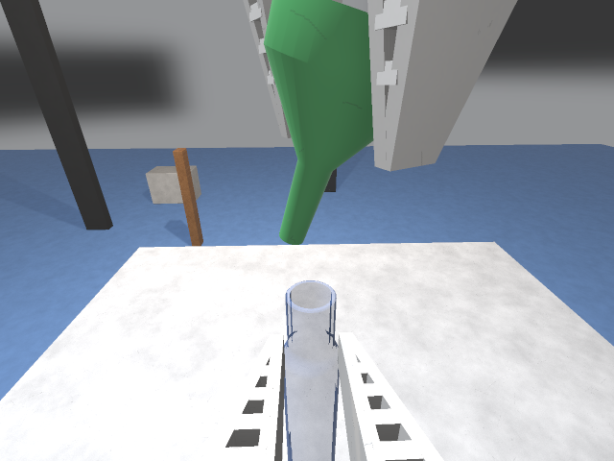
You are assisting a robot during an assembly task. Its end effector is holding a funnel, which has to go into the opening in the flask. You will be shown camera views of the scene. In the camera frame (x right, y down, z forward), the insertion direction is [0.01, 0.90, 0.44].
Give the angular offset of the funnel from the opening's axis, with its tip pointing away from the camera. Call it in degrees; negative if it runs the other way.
+7
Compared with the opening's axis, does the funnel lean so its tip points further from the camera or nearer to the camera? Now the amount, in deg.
Further, 7 degrees
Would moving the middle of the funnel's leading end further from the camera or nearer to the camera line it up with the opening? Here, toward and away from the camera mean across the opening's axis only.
Nearer
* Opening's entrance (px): (310, 294)
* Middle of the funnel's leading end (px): (291, 237)
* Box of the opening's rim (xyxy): [289, 282, 331, 308]
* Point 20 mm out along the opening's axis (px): (310, 236)
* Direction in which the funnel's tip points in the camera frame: [-0.29, 0.81, 0.51]
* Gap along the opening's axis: 14.7 mm
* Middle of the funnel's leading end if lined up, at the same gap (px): (310, 253)
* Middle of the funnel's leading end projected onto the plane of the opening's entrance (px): (292, 275)
